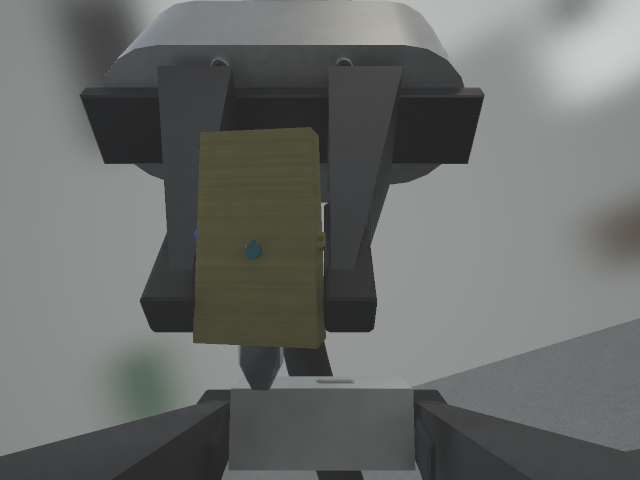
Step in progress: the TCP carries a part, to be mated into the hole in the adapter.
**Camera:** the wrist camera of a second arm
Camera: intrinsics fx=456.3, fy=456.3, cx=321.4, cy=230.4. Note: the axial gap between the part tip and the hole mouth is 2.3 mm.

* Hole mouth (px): (336, 381)
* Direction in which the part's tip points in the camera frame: [0.00, 1.00, -0.01]
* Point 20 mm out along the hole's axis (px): (336, 290)
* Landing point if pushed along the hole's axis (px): (260, 402)
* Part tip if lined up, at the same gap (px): (336, 370)
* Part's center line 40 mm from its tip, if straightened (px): (264, 172)
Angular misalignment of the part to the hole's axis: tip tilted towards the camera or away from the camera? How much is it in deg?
Away, 7 degrees
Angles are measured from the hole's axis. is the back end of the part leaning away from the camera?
no
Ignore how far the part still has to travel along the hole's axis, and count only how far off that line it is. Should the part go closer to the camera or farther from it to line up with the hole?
Farther
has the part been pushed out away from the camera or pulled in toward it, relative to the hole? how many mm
pulled in toward the camera, 18.9 mm
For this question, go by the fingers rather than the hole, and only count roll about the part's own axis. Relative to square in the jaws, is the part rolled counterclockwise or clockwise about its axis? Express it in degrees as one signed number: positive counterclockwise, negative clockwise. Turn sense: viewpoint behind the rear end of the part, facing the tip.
-11
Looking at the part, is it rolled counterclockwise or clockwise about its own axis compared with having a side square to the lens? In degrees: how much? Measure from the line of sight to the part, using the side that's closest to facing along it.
Clockwise, 18 degrees
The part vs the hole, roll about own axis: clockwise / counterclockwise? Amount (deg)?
Clockwise, 11 degrees
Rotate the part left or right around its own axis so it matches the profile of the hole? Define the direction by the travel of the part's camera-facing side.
Right
